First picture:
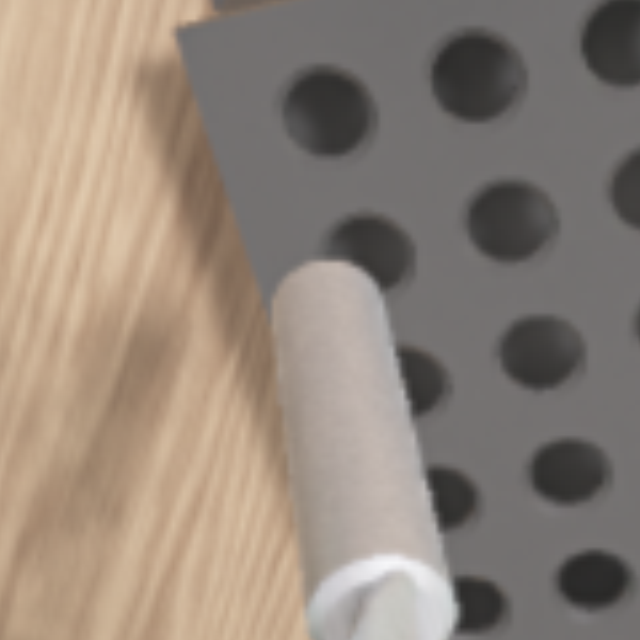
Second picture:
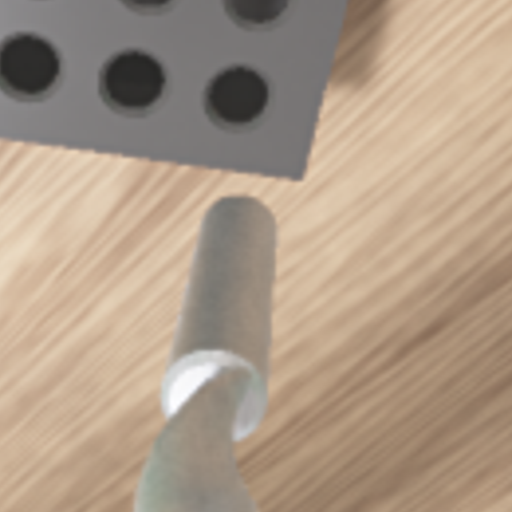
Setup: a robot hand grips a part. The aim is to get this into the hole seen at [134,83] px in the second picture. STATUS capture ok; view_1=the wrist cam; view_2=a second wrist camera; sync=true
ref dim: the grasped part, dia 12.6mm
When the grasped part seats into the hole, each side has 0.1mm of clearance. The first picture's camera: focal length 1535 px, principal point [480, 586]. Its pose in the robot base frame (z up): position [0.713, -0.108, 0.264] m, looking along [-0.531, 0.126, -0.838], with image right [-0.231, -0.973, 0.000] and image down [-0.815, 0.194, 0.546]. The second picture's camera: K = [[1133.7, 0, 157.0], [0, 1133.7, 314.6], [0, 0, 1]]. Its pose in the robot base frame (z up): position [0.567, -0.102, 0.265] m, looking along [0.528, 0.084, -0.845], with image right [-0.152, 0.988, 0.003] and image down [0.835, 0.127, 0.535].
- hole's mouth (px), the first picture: [473, 82]
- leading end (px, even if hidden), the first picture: [326, 307]
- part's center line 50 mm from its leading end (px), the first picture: [373, 569]
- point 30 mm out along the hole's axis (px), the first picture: [473, 145]
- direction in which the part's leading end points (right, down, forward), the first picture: [-0.16, -0.60, 0.78]
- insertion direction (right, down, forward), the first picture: [0.00, -0.55, 0.84]
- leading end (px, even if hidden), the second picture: [238, 228]
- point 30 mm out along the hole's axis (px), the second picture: [132, 140]
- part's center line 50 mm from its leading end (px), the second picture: [217, 370]
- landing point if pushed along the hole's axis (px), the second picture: [219, 81]
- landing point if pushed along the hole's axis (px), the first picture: [364, 131]
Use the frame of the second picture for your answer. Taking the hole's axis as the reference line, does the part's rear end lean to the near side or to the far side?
near side
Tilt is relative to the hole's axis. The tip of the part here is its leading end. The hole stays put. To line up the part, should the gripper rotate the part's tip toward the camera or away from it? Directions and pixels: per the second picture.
Rotate the tip 8° toward the camera.
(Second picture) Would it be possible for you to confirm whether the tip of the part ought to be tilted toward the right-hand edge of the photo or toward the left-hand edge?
It ought to be tilted toward the left-hand edge.
